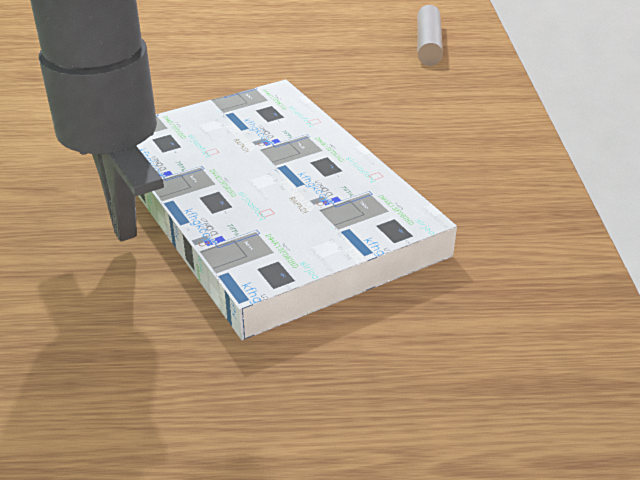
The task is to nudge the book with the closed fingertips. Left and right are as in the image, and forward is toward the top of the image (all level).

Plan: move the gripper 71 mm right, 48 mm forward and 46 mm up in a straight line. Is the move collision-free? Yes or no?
No
